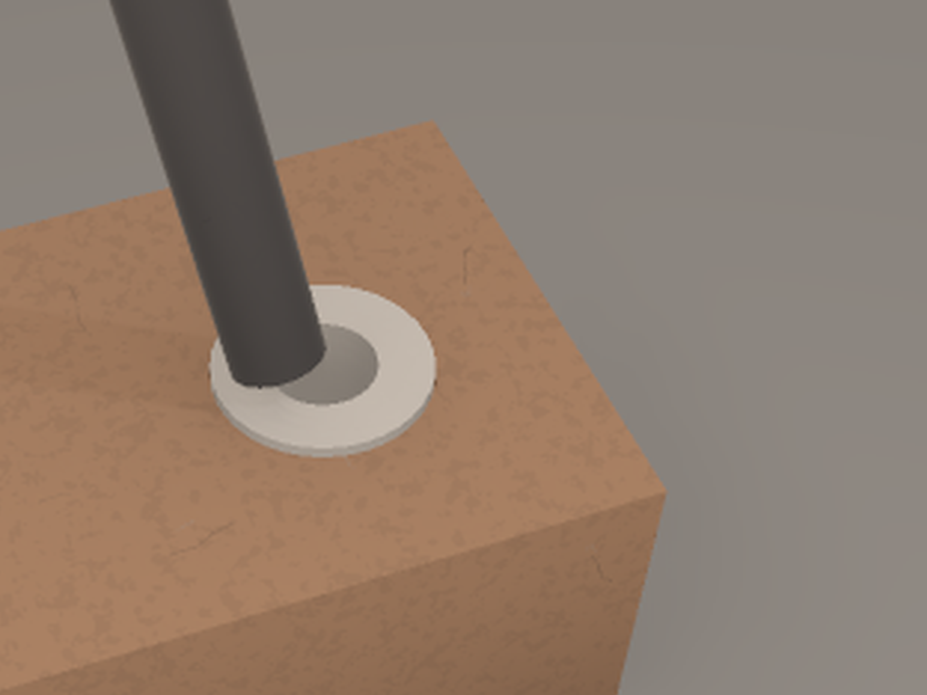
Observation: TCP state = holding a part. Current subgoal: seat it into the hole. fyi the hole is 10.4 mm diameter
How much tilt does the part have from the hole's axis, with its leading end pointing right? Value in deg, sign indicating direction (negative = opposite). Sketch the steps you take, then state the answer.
Leading end at (278,359)
30 mm back along its center line: (182,42)
If it were straight, that would be at (274,76)
The difference has a component of 94.6 px left
At about 12.51 px/mm, that's 94.6 / 12.51 = 7.6 mm
Its upper end leans asin(7.6 / 30) = 15° that way, so its leading end points right
Answer: 15

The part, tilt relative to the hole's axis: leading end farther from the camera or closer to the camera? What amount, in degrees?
13° closer

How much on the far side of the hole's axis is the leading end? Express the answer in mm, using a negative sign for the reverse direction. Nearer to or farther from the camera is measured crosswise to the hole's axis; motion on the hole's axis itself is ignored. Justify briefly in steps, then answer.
Leading end at (278,359), hole at (322,363)
Gap along the axis ≈ 1.7 mm
Pushed straight in, it lands at (278,372)
Its miss has a component of 8.4 px closer to the camera
Scale that way ≈ 7.79 px/mm
Offset = 8.4 / 7.79 = 1.1 mm
Answer: -1.1
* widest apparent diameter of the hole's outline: 112 px
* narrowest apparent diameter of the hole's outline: 81 px
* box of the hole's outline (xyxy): [266, 324, 378, 405]
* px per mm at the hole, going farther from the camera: 7.8
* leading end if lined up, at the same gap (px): (322,350)
